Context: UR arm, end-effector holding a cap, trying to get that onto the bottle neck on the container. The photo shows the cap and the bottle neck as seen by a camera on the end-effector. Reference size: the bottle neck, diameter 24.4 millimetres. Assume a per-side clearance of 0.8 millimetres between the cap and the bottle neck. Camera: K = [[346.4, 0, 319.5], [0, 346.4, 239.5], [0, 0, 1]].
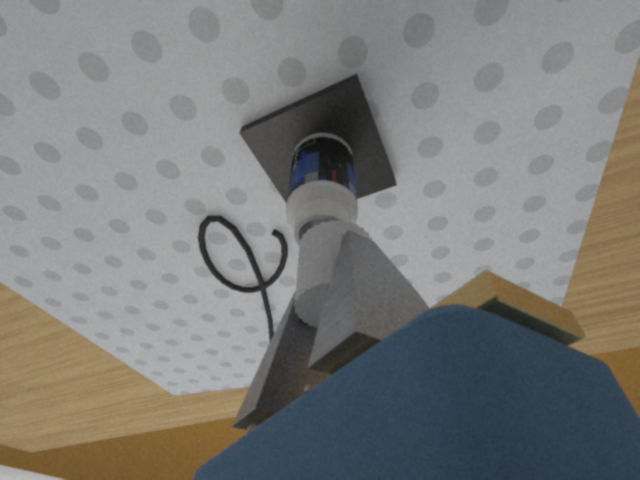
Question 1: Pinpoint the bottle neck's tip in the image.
[321, 235]
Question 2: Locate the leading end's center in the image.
[336, 247]
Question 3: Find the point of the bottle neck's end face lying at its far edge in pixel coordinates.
[321, 254]
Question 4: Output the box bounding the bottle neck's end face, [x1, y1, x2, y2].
[294, 215, 348, 254]
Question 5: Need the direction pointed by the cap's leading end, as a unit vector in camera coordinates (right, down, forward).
[0.01, -0.71, 0.71]
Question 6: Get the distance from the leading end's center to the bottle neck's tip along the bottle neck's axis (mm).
7.7
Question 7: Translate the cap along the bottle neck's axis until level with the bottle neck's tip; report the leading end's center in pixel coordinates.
[335, 235]
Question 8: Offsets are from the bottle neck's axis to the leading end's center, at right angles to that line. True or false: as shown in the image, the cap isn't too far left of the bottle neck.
True
